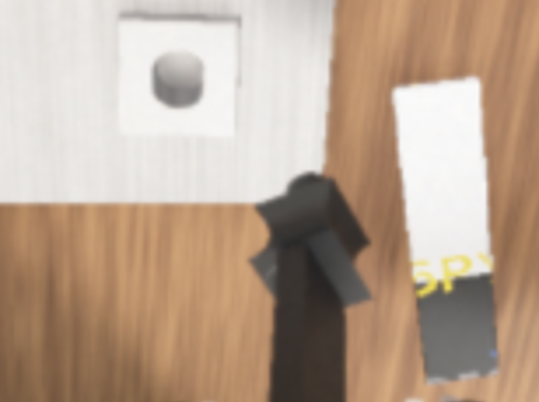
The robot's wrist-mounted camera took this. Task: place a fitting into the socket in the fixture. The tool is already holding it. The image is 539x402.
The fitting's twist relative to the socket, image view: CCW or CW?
CCW
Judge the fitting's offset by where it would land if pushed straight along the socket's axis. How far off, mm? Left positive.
-22.5 mm
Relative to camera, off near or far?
Far
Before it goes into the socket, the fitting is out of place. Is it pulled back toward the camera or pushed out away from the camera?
Pushed out
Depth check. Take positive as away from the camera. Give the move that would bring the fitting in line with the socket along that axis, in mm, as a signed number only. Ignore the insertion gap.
-1.9
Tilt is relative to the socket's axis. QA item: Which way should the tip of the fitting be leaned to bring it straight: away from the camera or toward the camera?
The tip should be leaned 4° away from the camera.
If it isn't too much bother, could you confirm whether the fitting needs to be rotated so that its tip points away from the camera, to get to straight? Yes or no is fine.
Yes
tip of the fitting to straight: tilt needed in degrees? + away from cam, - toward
+4°
